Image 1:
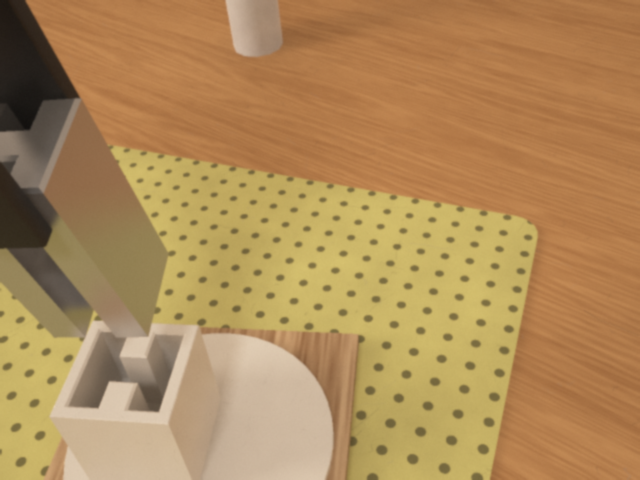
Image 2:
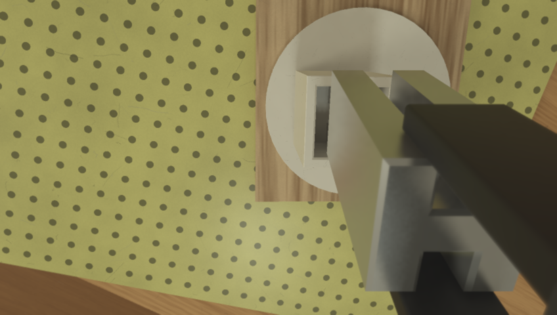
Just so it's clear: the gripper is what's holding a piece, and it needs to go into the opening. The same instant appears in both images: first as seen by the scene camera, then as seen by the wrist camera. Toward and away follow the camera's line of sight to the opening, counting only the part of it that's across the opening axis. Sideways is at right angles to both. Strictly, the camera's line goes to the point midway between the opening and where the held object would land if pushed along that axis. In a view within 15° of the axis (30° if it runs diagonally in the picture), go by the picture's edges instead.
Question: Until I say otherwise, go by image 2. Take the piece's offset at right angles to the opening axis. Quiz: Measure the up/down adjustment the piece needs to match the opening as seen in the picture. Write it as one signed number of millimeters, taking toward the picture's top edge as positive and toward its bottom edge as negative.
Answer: -9.1 mm
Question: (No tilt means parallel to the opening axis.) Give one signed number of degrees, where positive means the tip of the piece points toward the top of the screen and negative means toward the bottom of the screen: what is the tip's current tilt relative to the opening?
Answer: 10
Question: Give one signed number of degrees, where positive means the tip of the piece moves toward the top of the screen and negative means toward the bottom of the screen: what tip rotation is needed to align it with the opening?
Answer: -10
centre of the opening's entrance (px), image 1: (127, 368)
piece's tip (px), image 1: (114, 296)
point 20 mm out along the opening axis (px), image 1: (113, 337)
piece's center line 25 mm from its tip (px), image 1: (87, 258)
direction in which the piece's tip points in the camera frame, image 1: [0.14, 0.59, 0.80]
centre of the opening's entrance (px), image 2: (351, 123)
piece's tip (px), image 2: (372, 112)
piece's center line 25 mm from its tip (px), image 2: (387, 135)
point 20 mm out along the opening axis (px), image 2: (362, 131)
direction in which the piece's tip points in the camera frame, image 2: [0.00, -0.42, 0.91]
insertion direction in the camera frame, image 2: [-0.06, -0.26, 0.97]
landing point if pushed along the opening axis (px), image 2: (353, 103)
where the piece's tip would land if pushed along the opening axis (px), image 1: (136, 347)
